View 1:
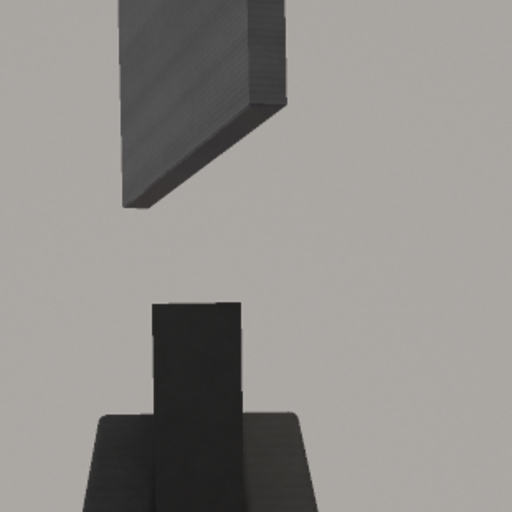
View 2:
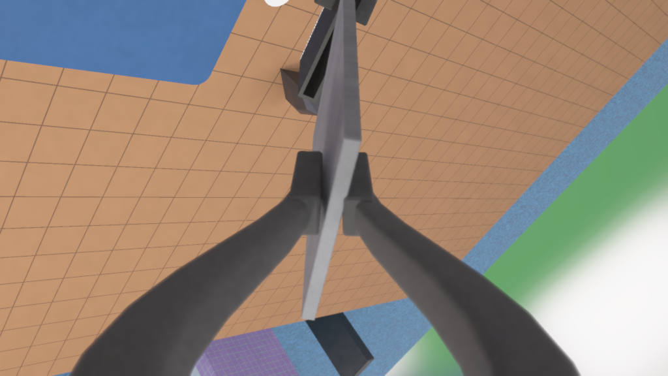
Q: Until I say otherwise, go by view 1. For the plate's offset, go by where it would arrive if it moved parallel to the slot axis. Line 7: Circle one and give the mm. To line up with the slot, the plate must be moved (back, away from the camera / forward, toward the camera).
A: Forward, toward the camera, 8.5 mm
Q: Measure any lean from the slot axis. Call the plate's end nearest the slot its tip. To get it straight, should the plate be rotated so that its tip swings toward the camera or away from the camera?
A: Away from the camera
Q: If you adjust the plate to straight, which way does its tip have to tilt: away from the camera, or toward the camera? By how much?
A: Away from the camera, 5 degrees
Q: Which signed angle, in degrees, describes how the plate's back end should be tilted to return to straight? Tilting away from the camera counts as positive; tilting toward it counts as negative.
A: -5°
